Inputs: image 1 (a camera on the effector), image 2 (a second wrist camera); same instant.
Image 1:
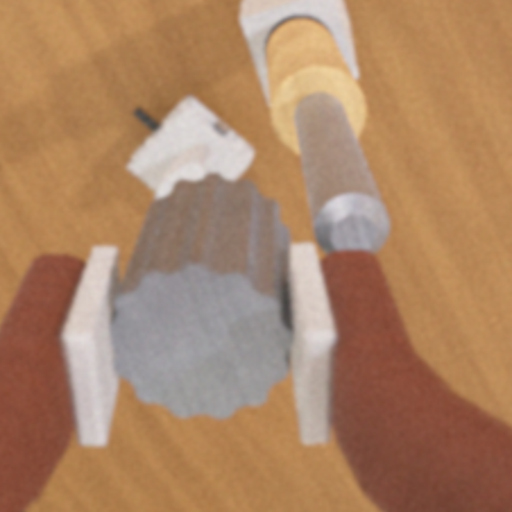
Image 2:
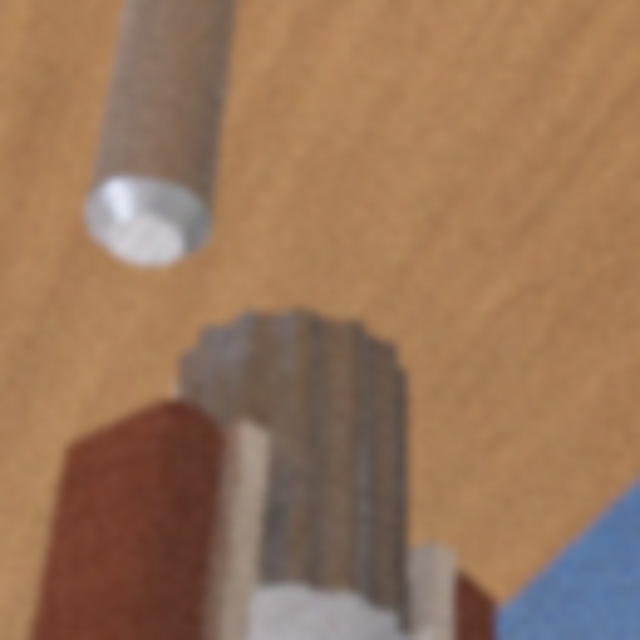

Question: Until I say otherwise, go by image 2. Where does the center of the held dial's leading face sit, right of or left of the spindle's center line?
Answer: right

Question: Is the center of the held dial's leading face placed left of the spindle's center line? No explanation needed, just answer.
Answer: no

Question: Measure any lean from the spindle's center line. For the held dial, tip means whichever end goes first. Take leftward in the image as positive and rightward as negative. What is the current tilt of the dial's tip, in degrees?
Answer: 2°

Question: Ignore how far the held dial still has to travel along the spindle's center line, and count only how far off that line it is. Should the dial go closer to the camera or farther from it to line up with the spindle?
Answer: Closer
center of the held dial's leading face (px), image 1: (215, 241)
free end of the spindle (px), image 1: (353, 234)
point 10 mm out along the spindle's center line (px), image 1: (365, 276)
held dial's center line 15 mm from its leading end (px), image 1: (204, 310)
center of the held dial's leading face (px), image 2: (292, 373)
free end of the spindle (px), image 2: (145, 241)
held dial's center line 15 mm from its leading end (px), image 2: (285, 556)
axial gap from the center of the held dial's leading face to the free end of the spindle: 2.2 mm
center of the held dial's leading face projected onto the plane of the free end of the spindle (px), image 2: (294, 349)
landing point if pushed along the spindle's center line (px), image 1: (216, 232)

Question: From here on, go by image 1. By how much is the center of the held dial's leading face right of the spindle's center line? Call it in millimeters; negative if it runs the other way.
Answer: -15.4

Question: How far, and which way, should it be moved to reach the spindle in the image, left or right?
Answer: 15.4 mm right
